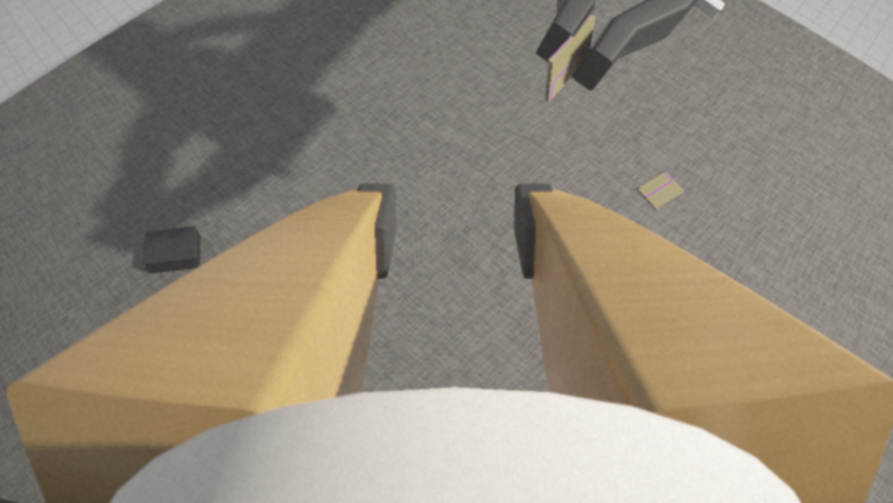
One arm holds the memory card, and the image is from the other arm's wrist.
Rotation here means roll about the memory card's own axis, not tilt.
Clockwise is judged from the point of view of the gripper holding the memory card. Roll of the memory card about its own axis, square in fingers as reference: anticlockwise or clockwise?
clockwise
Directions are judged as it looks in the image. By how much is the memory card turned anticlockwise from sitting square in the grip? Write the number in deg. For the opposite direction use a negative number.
+17
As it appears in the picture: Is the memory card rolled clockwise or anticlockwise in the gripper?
anticlockwise
